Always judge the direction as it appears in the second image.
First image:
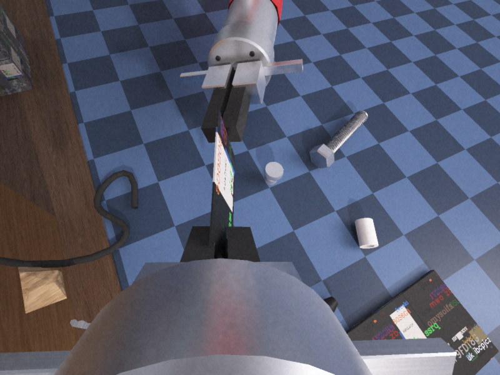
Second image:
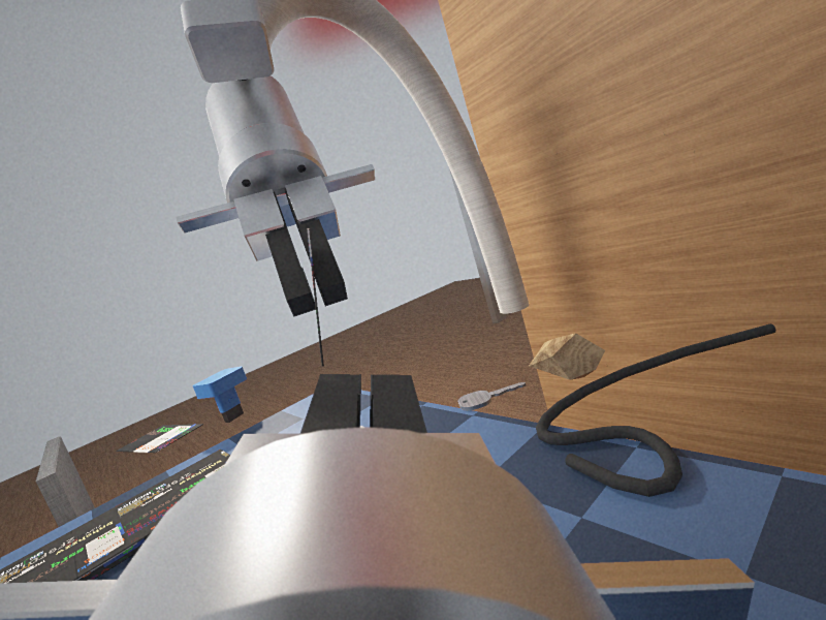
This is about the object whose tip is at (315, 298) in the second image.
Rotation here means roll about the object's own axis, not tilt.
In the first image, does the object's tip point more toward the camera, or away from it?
Away
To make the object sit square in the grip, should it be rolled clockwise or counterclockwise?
Counterclockwise
